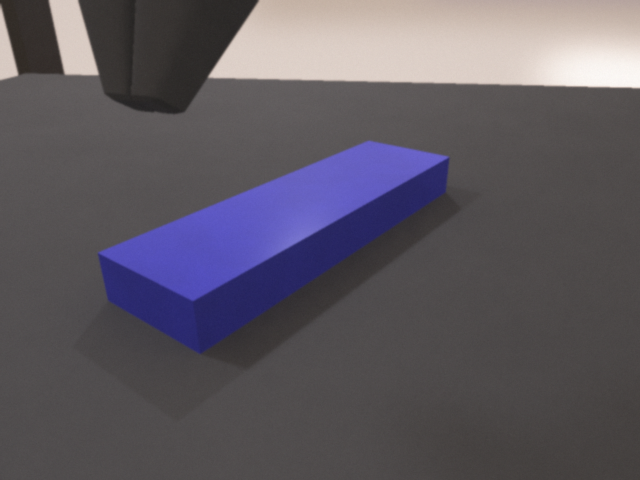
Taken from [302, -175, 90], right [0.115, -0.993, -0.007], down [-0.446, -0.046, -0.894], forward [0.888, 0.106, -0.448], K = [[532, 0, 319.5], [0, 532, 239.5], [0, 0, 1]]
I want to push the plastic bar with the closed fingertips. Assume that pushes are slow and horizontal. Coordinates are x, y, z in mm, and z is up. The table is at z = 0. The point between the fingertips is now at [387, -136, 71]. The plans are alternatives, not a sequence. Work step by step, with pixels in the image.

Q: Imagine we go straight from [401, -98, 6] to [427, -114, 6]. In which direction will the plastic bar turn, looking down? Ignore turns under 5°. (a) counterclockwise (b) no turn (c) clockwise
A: Center of mass: [309, 215]
Path: [62, 352] to [161, 300]
Looking along the push, its line passes 1 mm left of the center of mass.
That leaves almost no lever to turn it.
Answer: b

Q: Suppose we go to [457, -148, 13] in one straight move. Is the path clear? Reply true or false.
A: Path of the gripper's tip: [144, 107] to [293, 236]
Height above the table: 71 mm to 13 mm
After 84 mm, a finger hits the plastic bar at [282, 229].
Answer: false
